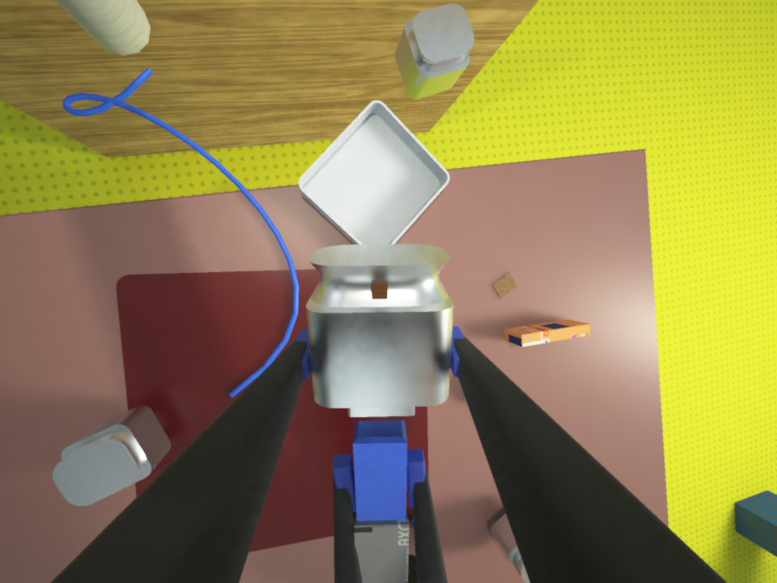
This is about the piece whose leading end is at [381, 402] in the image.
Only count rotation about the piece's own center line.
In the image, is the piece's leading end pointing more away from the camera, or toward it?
Away

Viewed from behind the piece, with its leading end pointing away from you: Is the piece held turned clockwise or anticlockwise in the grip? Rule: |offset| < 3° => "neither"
neither

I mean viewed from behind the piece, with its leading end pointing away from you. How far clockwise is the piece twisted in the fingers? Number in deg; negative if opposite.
0
